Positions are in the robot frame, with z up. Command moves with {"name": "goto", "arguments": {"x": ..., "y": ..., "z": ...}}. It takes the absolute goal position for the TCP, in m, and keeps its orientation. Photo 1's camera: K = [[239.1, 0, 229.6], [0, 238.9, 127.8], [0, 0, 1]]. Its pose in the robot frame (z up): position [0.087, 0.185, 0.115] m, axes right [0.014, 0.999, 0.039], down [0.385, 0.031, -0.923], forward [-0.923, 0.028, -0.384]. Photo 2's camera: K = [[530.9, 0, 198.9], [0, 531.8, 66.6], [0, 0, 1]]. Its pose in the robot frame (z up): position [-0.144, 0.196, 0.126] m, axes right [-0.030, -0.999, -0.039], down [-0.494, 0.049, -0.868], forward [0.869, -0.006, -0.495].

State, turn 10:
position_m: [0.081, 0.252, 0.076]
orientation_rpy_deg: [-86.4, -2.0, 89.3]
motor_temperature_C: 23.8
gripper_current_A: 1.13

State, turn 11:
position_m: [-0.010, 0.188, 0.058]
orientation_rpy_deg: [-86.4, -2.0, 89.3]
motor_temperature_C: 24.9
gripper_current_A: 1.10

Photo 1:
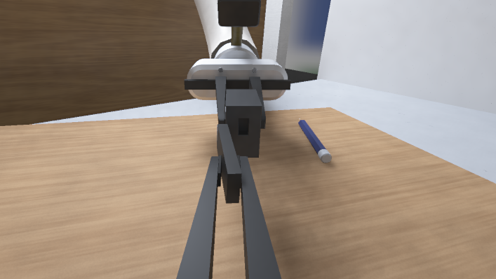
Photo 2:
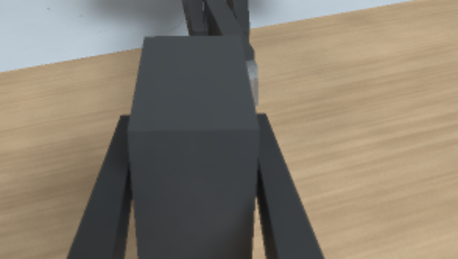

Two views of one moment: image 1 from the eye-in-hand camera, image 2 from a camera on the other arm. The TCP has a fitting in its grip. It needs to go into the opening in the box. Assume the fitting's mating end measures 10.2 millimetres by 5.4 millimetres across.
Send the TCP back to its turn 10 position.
{"name": "goto", "arguments": {"x": 0.081, "y": 0.252, "z": 0.076}}
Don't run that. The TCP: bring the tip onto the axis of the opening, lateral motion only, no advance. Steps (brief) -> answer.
Now at [-0.010, 0.188, 0.058]
Move by [0.000, 0.013, 0.003]
x: -0.010 + 0.000 = -0.010
y: 0.188 + 0.013 = 0.201
z: 0.058 + 0.003 = 0.061
Answer: {"name": "goto", "arguments": {"x": -0.010, "y": 0.201, "z": 0.061}}
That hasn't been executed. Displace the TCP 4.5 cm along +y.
{"name": "goto", "arguments": {"x": -0.010, "y": 0.233, "z": 0.058}}
